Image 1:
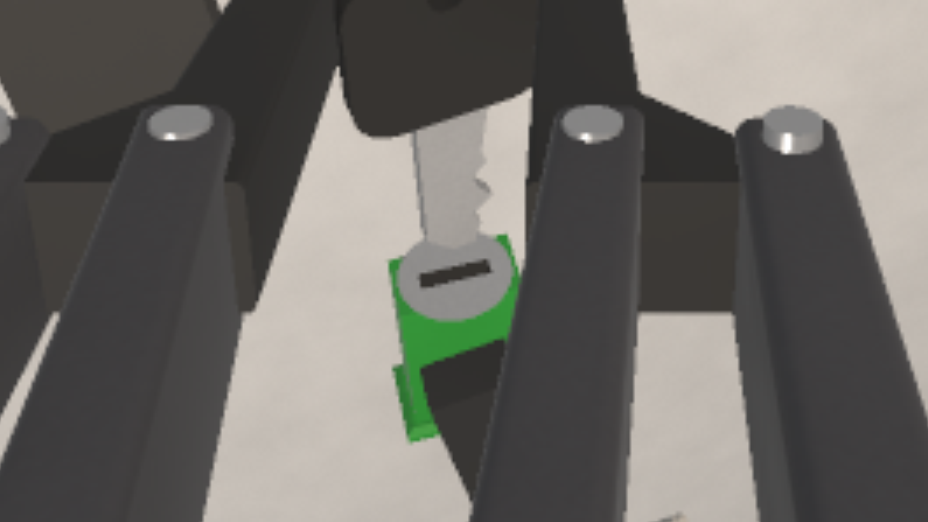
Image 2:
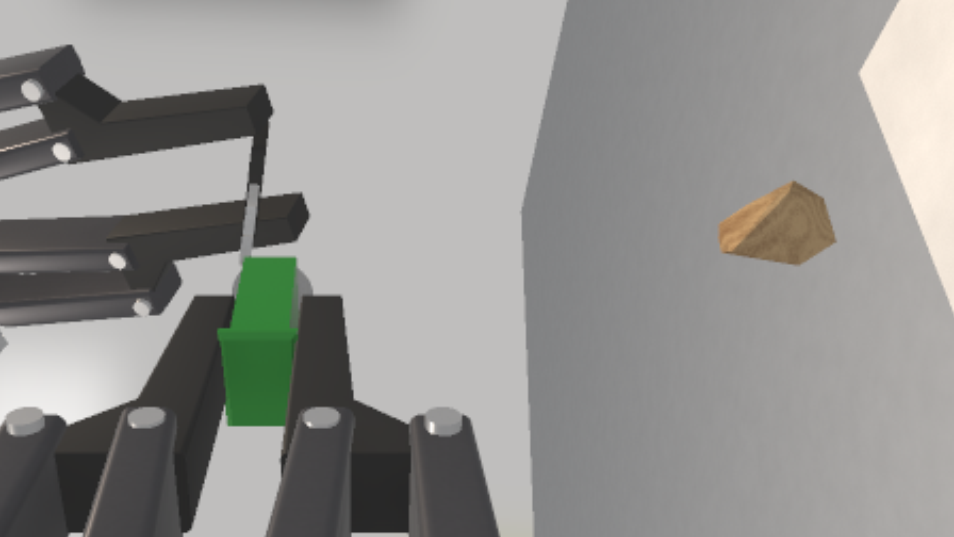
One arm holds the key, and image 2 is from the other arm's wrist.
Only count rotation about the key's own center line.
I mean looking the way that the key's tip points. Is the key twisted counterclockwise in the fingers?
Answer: yes
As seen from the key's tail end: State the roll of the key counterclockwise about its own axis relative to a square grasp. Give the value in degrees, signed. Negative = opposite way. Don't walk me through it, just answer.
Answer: 25
